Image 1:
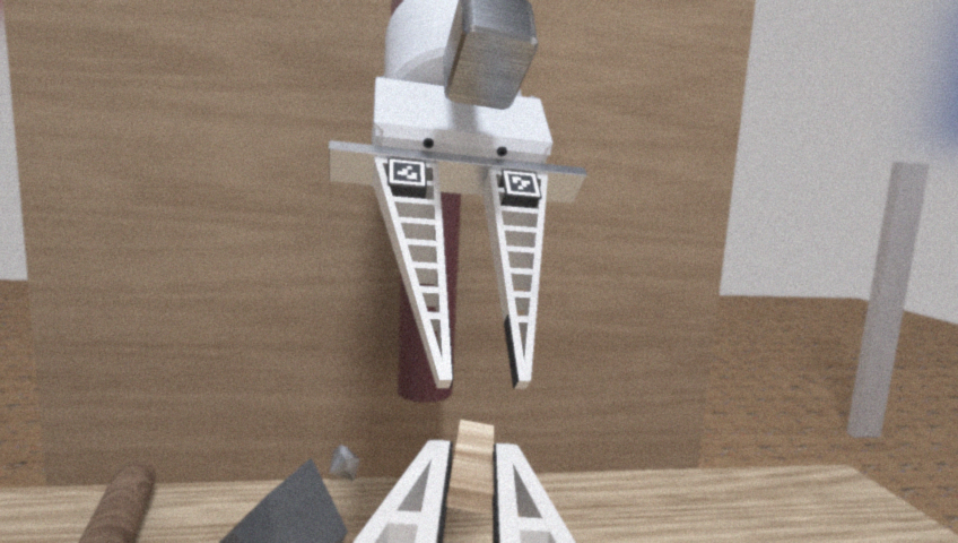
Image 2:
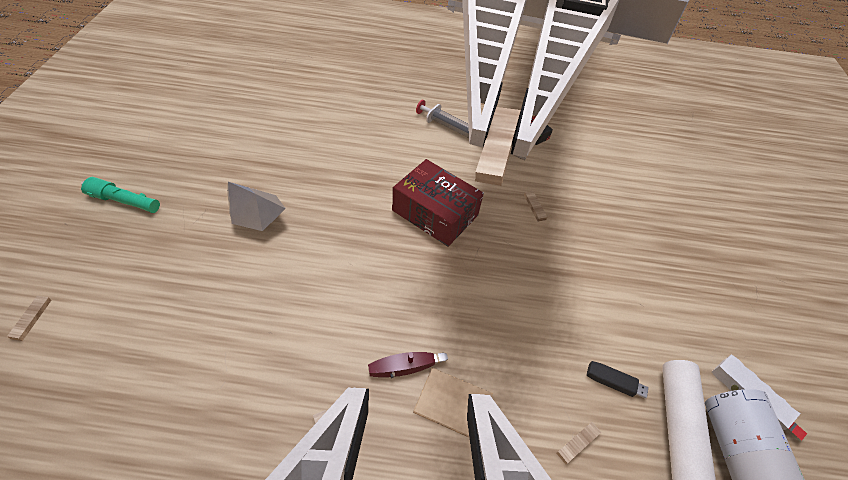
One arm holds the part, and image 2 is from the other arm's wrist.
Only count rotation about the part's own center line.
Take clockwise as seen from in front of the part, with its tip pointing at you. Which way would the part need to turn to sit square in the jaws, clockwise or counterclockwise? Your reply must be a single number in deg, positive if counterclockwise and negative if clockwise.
-7
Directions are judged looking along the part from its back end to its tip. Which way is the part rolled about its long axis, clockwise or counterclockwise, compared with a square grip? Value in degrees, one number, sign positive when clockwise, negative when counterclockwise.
7
